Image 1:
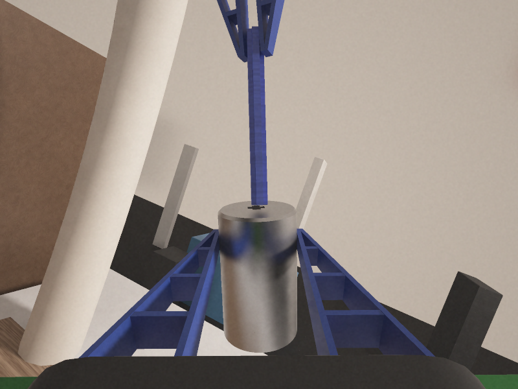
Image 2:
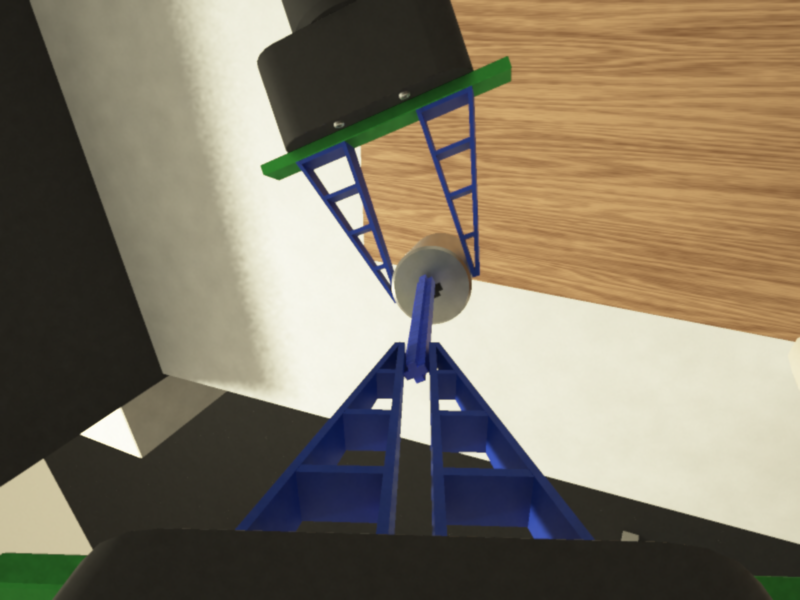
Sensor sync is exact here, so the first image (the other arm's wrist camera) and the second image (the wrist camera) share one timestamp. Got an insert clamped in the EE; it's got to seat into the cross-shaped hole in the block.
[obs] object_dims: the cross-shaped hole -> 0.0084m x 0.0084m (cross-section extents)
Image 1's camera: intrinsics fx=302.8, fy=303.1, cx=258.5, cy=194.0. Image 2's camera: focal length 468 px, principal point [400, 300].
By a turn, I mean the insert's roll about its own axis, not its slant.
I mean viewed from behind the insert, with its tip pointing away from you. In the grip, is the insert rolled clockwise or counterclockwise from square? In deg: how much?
counterclockwise, 26.0°
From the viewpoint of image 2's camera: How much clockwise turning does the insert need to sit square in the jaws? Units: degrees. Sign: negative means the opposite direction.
26.0
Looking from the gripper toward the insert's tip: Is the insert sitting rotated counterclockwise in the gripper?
yes
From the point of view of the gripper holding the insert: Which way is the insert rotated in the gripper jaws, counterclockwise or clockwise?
counterclockwise
